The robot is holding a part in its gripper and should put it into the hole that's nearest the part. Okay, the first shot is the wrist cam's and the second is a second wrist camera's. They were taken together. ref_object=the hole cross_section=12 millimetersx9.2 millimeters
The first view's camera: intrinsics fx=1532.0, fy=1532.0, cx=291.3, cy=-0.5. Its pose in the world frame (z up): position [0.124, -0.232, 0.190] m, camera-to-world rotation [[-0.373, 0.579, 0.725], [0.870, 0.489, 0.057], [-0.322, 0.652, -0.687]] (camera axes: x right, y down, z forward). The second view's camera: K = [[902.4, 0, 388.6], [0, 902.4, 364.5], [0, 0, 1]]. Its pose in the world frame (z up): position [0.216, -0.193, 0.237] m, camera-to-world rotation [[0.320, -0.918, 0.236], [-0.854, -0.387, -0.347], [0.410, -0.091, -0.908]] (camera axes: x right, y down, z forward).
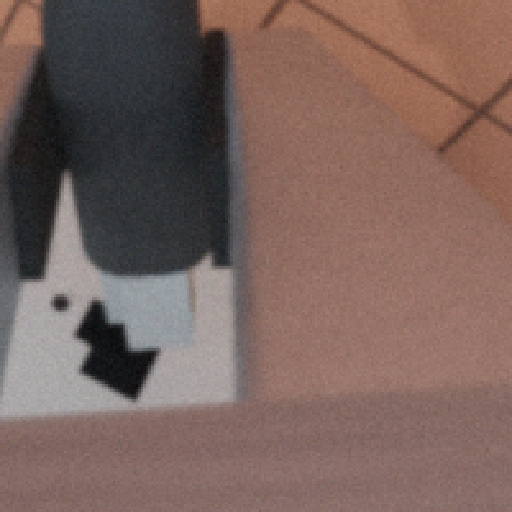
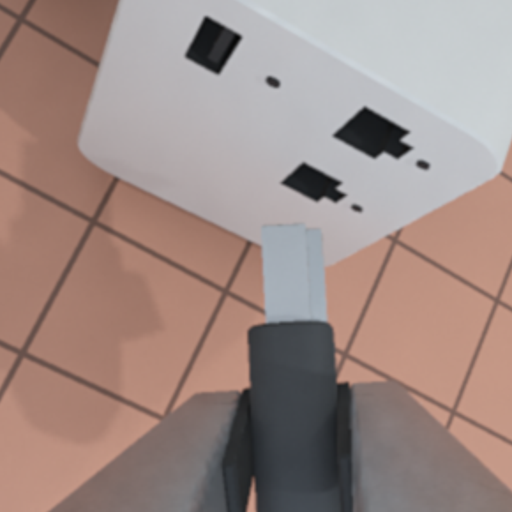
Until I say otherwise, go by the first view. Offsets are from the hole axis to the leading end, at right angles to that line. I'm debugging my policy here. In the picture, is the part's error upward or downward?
Upward

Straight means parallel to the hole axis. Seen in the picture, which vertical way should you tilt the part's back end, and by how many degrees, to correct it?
Down, 5.9°

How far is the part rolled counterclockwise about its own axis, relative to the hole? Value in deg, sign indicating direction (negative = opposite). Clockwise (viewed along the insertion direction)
23.1
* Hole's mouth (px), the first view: x=129, y=341
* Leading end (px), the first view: x=162, y=300
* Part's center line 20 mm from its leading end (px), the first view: x=145, y=181
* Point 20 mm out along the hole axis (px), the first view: x=189, y=256
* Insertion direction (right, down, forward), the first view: [-0.37, 0.58, 0.72]
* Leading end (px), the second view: x=286, y=233
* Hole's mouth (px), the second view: x=310, y=183
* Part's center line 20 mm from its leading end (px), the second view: x=293, y=361
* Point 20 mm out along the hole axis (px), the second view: x=265, y=297
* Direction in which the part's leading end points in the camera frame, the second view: [-0.06, -0.99, 0.11]
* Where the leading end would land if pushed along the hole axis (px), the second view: x=306, y=183
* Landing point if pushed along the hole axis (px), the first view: x=136, y=336
